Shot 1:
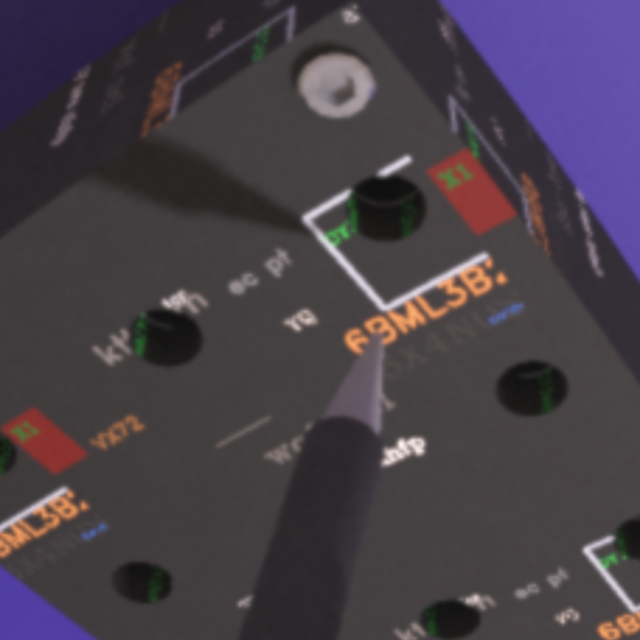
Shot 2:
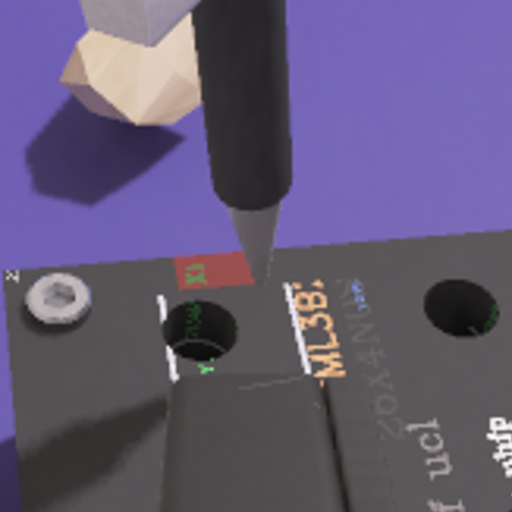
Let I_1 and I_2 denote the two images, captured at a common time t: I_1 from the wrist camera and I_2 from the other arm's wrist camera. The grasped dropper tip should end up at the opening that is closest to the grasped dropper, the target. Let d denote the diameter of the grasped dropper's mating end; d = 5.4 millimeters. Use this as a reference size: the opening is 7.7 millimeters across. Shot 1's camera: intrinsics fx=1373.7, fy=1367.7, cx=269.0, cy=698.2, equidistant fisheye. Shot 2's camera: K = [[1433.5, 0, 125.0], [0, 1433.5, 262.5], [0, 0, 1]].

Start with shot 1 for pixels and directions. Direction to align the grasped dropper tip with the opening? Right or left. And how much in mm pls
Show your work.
Tip at (377, 336), opening at (385, 208)
Gap along the axis ≈ 12.2 mm
Pushed straight in, it lands at (376, 260)
Its miss has a component of 11.2 px left
Scale that way ≈ 10.58 px/mm
Offset = 11.2 / 10.58 = 1.1 mm
Final answer: 1.1 mm right
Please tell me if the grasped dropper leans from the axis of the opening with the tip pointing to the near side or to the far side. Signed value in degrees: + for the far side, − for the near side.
4
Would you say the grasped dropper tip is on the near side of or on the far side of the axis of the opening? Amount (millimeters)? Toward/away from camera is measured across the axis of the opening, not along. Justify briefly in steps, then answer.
Shot 1: tip at (377, 336), opening at (385, 208)
Shot 2: tip at (260, 282), opening at (200, 330)
Let g be the gap along the axis, d the offset away from shot 1's camera, and s the offset to the right in shot 1
s ≈ -1.1 mm
In shot 1 it looks 11.6 mm out along the axis: 0.54 g + 0.84 d + 0.01 s = 11.6
In shot 2 it looks 4.9 mm out along the axis: 0.61 g - 0.28 d + 0.74 s = 4.9
Solving: g = 12.1 mm, d = 6.0 mm
Final answer: 6.0 mm to the far side
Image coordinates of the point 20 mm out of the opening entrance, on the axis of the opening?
(389, 337)
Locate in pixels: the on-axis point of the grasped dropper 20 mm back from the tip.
(336, 476)
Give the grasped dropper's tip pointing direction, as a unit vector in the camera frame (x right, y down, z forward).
[0.22, -0.75, 0.63]
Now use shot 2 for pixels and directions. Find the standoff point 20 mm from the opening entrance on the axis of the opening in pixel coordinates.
(211, 196)
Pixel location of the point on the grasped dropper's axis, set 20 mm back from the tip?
(250, 152)
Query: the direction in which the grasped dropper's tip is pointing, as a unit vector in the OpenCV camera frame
[0.12, 0.54, 0.83]
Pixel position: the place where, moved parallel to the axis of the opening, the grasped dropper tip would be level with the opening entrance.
(250, 359)
